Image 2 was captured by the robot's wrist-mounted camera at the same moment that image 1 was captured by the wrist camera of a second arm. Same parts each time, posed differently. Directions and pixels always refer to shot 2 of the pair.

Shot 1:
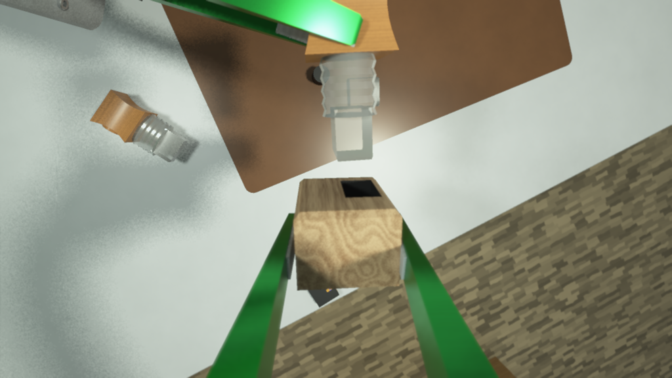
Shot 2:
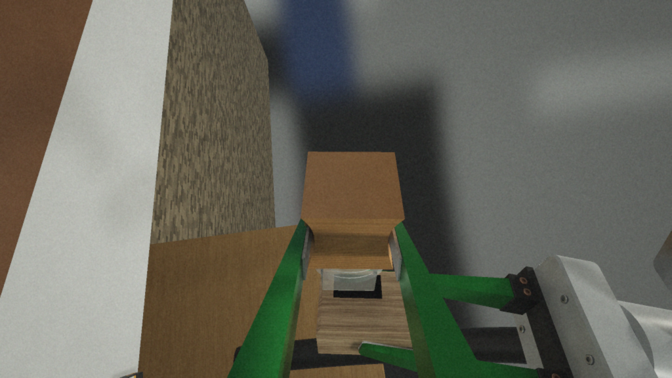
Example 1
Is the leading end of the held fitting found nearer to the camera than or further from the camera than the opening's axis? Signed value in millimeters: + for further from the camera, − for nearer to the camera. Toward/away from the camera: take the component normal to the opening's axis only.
-3.3

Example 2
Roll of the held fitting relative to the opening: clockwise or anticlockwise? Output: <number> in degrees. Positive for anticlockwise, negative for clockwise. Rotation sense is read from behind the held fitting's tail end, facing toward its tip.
1
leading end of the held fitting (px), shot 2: (348, 278)
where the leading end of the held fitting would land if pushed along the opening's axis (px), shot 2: (347, 290)

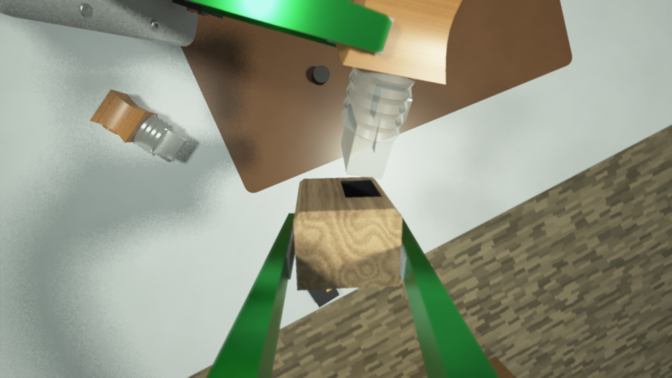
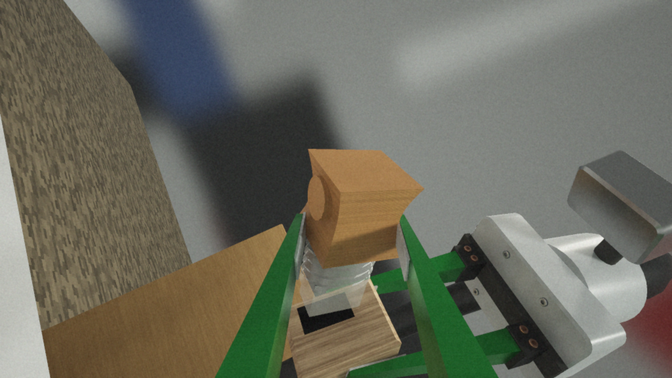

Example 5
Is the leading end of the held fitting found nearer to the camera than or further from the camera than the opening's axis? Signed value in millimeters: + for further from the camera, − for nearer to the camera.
0.3

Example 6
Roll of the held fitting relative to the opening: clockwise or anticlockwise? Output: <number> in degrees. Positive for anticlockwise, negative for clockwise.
1
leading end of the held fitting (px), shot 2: (329, 300)
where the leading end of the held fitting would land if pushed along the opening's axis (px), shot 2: (329, 311)

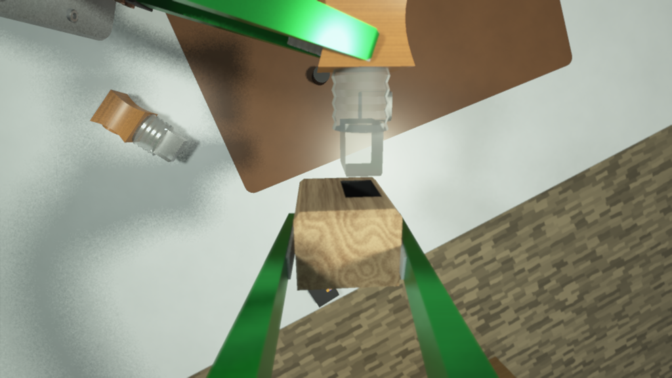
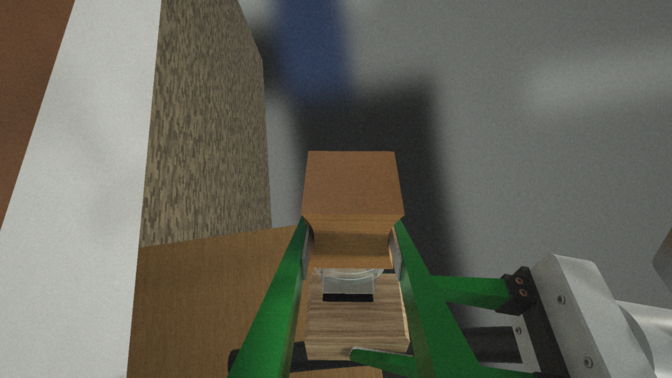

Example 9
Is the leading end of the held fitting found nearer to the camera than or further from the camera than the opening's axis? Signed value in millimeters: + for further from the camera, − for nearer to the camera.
0.0

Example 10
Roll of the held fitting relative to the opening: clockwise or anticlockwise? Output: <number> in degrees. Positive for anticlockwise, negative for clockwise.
0
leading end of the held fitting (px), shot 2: (348, 281)
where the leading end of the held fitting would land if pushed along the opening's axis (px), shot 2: (347, 289)

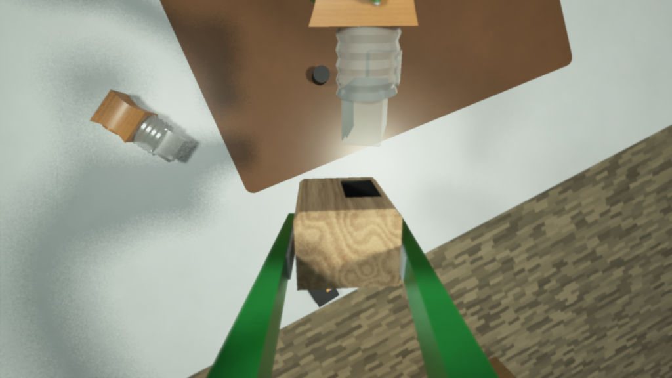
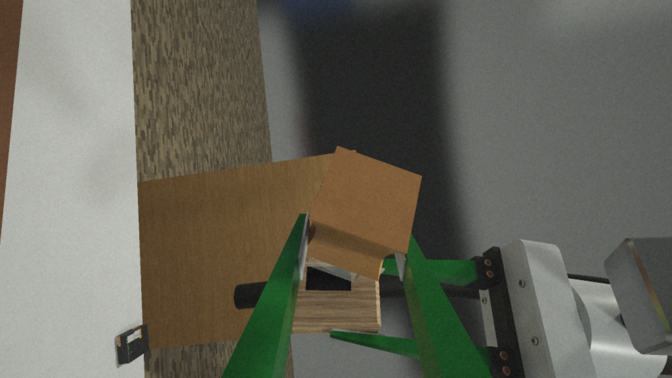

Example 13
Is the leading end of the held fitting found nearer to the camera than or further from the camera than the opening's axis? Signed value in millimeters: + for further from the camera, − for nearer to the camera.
1.6

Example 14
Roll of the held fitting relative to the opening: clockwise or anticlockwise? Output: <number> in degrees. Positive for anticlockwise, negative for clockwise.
-16
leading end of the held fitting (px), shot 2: (334, 262)
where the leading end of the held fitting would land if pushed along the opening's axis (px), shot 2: (334, 275)
